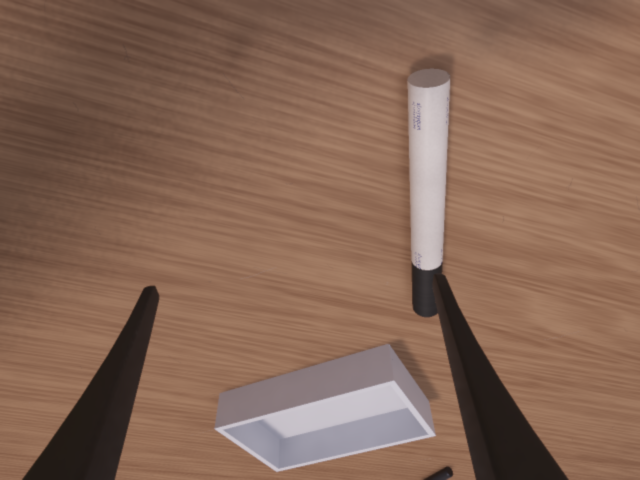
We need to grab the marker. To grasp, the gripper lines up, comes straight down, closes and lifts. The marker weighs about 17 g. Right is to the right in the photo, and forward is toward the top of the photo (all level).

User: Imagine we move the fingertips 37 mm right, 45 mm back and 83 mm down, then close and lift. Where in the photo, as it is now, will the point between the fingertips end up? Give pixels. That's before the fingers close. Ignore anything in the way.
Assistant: [376, 217]

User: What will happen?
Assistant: It's held firmly, and lifts cleanly.

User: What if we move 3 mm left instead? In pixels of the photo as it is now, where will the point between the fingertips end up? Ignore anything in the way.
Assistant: [286, 285]

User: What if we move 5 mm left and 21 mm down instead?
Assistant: [281, 237]

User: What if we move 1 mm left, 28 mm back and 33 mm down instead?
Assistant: [295, 269]

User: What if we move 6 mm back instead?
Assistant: [295, 298]

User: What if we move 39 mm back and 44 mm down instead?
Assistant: [300, 268]

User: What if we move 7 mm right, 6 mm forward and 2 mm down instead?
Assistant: [316, 265]

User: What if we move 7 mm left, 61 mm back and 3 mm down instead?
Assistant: [281, 382]

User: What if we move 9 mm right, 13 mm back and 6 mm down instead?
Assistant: [324, 299]
